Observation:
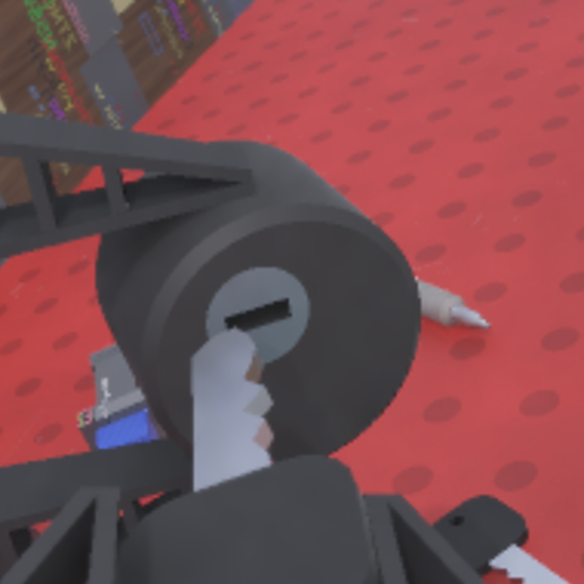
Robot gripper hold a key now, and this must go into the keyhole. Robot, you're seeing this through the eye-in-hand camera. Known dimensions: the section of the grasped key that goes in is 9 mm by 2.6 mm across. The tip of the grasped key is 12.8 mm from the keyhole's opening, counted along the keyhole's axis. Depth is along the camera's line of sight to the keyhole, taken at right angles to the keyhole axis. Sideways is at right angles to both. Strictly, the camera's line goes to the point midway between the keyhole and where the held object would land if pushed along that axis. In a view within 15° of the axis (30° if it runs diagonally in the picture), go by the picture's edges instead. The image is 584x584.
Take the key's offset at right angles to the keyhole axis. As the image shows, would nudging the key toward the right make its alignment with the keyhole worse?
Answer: No
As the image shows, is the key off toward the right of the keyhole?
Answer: No
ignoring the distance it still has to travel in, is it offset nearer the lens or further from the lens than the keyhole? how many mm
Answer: nearer the lens, 7.7 mm
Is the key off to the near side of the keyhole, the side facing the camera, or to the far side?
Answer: near
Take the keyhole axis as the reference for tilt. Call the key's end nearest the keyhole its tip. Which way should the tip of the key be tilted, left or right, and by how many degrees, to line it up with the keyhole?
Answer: Left, 15 degrees
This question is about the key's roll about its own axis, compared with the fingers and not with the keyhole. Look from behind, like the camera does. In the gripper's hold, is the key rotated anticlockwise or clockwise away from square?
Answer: It's rotated anticlockwise by 26 degrees.
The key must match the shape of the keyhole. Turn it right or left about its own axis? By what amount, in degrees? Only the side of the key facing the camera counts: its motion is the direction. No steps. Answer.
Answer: Right, 13 deg
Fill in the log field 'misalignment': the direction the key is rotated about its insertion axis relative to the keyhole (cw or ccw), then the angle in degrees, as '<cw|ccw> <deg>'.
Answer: ccw 13
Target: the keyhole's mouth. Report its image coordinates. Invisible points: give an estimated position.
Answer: [258, 317]
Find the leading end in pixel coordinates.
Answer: [229, 339]
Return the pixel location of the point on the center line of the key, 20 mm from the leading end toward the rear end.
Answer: [234, 430]
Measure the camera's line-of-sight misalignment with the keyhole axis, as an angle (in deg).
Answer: 32 deg
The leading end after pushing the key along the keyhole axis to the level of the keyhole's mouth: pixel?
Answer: [200, 298]
